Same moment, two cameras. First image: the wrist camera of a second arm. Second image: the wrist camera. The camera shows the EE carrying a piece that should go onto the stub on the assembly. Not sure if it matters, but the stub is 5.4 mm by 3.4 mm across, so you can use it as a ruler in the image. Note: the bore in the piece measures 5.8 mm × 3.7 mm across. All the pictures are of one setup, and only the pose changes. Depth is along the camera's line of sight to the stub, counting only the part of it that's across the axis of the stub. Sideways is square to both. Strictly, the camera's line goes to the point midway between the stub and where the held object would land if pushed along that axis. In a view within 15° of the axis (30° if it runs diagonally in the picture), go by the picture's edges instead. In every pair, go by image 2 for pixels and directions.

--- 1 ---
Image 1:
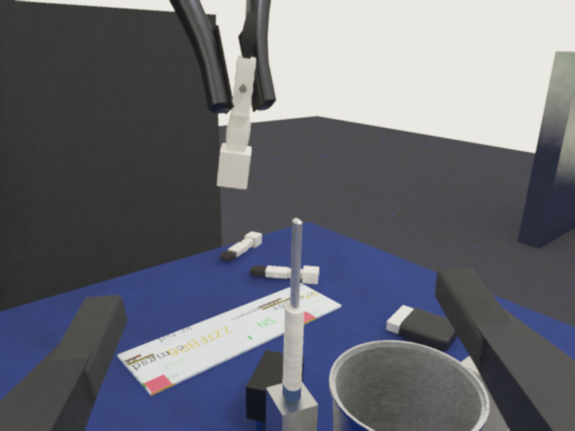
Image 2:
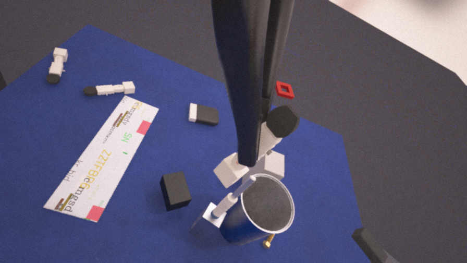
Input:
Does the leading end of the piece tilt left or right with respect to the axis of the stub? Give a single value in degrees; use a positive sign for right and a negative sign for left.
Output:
-4
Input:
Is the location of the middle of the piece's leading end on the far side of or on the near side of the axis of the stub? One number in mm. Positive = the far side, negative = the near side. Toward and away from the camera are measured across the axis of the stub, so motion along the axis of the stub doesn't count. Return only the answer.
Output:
-25.1
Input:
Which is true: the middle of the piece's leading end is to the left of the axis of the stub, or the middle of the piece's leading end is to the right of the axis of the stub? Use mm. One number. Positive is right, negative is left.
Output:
-15.2
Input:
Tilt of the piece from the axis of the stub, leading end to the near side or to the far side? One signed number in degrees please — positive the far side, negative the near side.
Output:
-7
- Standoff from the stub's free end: 12.6 mm

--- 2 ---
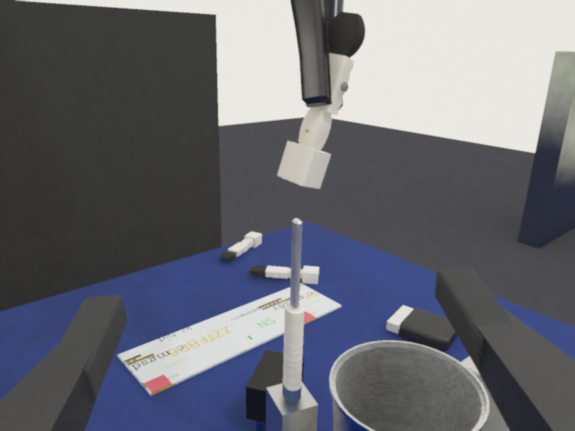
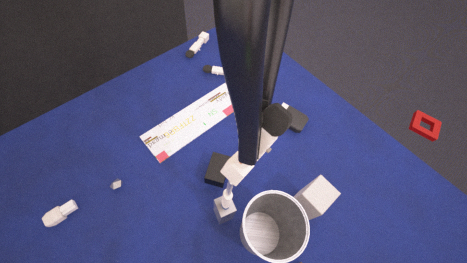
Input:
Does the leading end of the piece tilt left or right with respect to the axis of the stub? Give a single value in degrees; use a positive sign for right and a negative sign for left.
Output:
-13
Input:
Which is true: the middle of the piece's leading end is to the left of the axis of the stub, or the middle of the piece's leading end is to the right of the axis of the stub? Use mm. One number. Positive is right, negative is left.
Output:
-0.1
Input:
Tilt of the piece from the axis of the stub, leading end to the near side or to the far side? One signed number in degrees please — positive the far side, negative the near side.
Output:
-12
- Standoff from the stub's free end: 16.0 mm

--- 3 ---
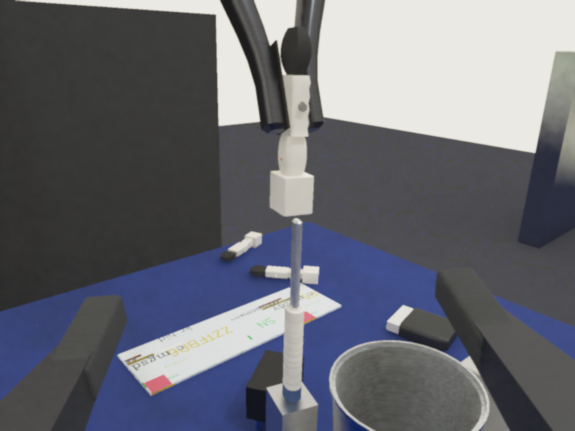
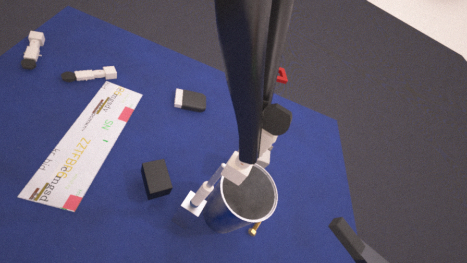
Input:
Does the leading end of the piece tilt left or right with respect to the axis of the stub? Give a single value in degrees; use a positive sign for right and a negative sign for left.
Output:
3
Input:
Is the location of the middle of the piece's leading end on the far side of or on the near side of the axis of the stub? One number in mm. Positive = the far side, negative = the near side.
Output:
-5.1
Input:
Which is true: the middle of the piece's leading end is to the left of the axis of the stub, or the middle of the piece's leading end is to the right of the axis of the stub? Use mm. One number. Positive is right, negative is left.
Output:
7.7
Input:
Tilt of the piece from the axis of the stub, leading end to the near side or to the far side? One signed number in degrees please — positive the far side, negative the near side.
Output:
-1
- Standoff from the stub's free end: 7.0 mm

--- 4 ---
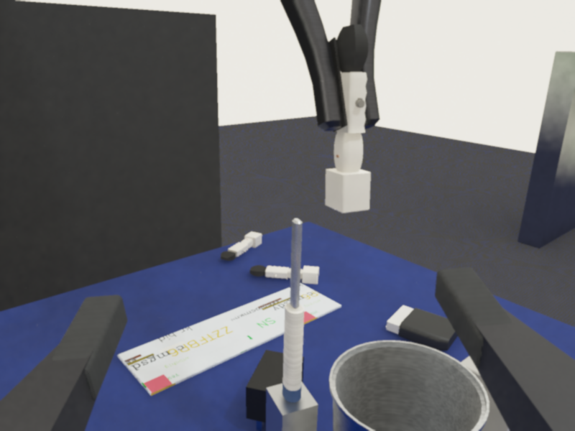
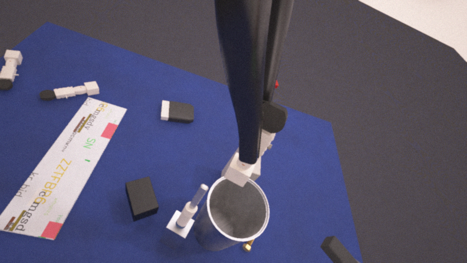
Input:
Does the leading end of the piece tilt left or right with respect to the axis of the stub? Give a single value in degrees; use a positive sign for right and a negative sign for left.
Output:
4
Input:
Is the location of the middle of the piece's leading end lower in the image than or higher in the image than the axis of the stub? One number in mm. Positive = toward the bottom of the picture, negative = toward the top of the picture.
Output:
-7.6
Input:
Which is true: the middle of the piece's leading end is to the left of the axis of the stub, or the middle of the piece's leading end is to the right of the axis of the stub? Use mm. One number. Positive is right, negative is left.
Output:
19.1
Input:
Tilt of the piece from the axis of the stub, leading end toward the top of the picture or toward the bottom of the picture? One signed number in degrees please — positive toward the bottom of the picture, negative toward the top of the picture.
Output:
2
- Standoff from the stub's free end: 8.3 mm
